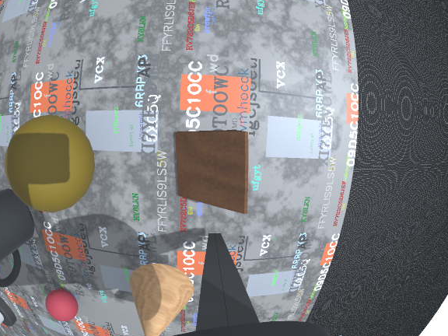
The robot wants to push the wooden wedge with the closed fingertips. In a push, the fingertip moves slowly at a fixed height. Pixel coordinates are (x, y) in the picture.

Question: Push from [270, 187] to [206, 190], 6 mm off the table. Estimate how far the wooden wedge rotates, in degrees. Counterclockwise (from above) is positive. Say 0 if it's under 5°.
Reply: -49
